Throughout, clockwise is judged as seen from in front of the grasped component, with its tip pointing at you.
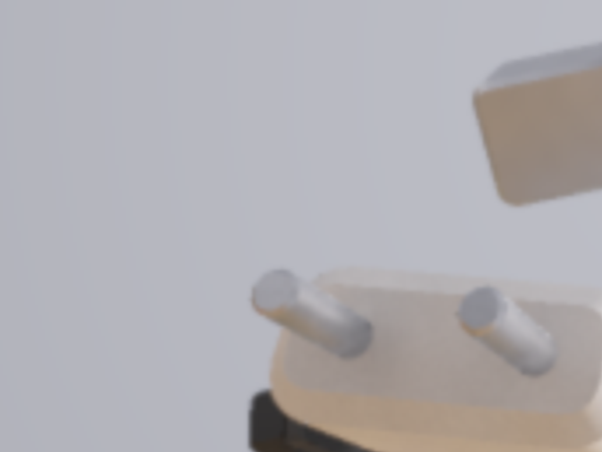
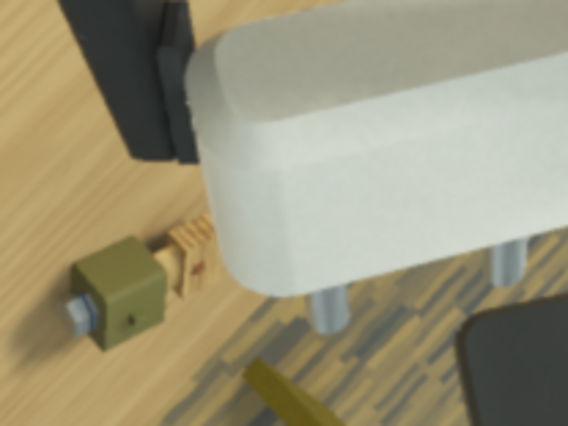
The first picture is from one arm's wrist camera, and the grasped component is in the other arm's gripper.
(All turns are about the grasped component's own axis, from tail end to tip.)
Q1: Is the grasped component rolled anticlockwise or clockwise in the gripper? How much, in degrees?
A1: 17 degrees clockwise

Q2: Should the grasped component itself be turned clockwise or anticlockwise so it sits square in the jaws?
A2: Anticlockwise
